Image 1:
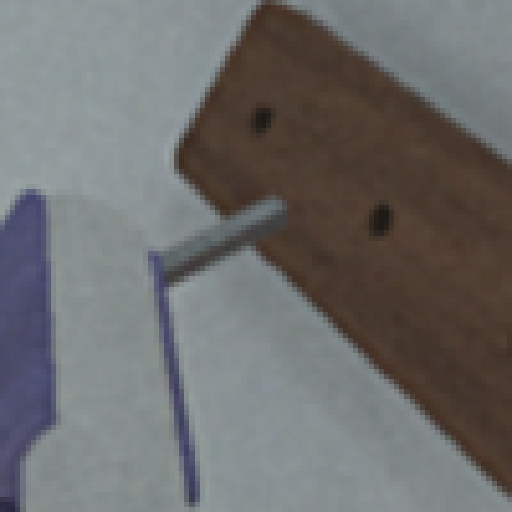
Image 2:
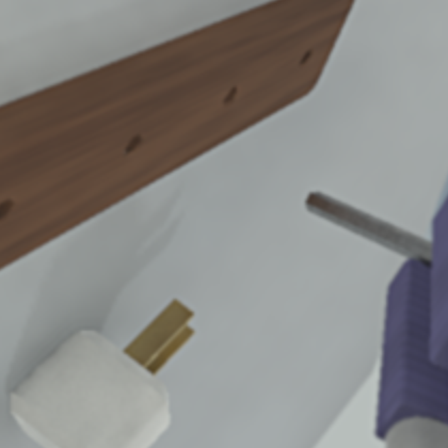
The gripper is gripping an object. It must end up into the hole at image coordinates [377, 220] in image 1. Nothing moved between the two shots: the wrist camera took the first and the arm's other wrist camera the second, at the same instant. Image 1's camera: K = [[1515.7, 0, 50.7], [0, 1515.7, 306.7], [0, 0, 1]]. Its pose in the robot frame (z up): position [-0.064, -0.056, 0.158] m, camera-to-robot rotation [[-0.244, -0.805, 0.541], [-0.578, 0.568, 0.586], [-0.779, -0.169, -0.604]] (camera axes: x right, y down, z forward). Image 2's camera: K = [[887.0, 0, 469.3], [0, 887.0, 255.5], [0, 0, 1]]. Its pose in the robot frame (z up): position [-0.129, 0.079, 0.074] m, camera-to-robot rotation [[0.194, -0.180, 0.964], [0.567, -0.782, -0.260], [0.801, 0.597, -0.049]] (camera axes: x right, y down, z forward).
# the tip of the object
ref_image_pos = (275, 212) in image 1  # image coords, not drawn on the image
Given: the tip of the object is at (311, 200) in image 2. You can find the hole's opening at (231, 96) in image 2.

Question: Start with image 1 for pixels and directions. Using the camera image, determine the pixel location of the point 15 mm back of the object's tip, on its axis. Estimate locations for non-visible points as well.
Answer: (186, 259)
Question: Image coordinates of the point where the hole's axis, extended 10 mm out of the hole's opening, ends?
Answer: (326, 204)
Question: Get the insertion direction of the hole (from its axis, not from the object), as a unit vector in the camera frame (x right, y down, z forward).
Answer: [0.78, 0.17, 0.60]
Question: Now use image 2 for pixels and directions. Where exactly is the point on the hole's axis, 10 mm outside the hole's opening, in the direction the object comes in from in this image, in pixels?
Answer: (270, 125)
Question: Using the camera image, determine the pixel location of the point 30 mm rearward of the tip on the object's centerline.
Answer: (427, 253)
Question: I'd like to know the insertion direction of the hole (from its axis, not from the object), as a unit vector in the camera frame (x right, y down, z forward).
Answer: [-0.80, -0.60, 0.05]
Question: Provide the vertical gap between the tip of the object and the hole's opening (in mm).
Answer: 28 mm
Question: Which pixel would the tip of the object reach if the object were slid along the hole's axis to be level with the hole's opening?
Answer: (198, 115)
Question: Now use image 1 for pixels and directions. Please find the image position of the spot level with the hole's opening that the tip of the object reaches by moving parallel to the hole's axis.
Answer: (429, 259)
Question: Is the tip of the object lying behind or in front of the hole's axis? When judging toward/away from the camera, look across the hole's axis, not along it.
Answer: in front
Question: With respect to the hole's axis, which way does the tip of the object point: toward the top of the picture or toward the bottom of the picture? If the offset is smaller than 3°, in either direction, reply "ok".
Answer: up
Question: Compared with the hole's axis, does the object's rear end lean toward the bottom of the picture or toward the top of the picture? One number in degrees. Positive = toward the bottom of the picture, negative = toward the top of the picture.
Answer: 31
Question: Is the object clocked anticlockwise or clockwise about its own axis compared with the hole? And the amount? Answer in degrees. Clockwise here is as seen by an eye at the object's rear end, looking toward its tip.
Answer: Unclear from this view: somewhere between 17° clockwise and 20° anticlockwise. I'd look again from closer, or from another side.
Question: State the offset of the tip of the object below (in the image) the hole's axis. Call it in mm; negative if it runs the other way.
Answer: 3
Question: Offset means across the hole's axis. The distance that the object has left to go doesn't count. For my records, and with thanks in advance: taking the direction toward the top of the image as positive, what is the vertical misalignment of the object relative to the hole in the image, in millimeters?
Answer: -3 mm
